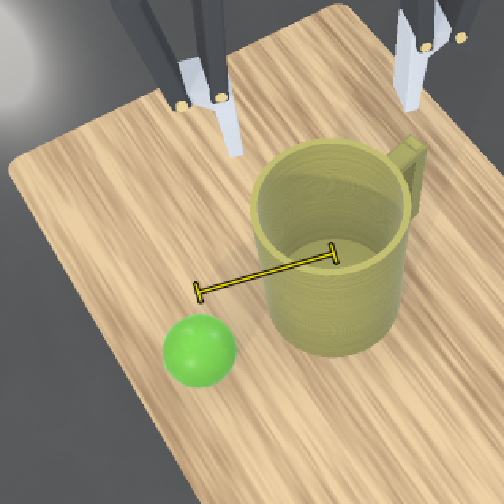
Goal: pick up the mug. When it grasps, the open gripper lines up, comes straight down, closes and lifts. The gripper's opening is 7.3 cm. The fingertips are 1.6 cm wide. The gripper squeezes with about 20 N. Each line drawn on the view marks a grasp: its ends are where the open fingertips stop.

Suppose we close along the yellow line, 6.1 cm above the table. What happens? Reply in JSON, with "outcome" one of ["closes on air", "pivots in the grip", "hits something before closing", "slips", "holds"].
{"outcome": "holds"}
